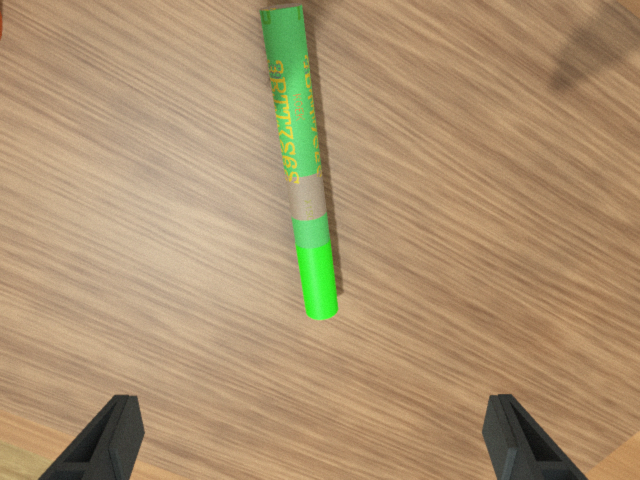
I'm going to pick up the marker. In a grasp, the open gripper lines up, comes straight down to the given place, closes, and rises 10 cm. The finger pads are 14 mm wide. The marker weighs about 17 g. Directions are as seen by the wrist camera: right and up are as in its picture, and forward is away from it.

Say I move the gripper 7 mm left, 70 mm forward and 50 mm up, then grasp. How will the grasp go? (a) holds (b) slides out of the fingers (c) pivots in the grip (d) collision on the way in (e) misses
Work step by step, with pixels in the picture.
Open fingertips: (180, 231) and (414, 232)
Their height above the table: 37 mm
Way in: clear.
Between the pads: nothing. They close 21 mm short of it.
Answer: e

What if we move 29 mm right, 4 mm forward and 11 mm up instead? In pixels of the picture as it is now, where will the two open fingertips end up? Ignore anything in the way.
(251, 368) and (585, 368)

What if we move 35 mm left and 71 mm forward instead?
(109, 358) and (343, 358)

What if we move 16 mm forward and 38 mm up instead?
(158, 268) and (469, 268)

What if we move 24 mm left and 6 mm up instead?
(53, 392) and (396, 391)

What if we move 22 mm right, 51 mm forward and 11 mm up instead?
(248, 338) and (504, 338)

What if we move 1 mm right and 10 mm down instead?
(144, 450) and (487, 449)

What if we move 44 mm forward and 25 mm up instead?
(181, 303) and (447, 304)

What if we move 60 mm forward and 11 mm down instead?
(192, 394) and (438, 394)
